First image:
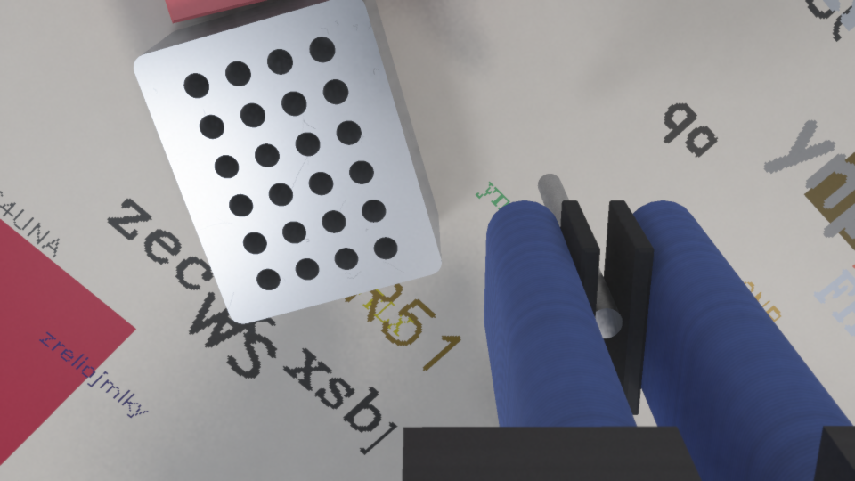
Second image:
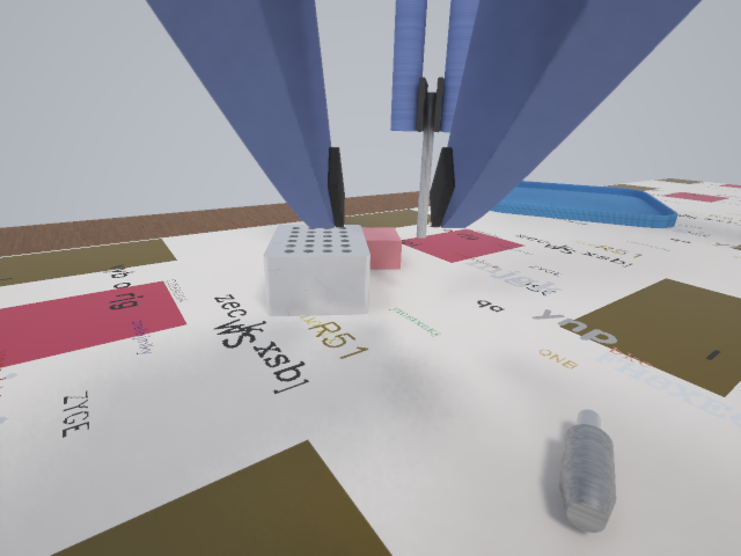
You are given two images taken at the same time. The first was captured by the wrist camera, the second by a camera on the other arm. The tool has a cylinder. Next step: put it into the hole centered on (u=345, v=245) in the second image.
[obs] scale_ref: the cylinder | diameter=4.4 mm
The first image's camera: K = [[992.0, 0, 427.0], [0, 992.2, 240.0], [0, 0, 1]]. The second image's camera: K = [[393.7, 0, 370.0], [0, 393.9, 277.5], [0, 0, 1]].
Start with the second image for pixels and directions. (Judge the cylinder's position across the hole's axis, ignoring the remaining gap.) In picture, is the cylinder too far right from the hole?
Yes

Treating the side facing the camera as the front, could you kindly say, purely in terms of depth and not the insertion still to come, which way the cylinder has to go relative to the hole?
Toward the front

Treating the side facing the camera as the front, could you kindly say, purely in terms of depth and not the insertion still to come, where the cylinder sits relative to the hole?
Behind it
